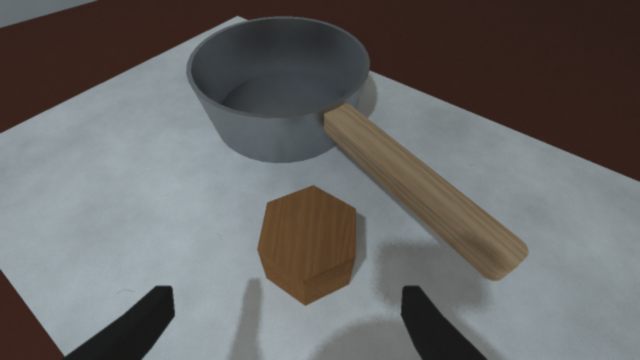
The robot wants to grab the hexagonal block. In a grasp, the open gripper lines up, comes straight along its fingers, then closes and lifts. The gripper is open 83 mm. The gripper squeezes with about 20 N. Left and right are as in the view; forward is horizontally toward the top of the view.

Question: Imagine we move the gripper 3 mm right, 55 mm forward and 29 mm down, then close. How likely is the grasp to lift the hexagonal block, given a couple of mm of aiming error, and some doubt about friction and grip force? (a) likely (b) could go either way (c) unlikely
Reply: c
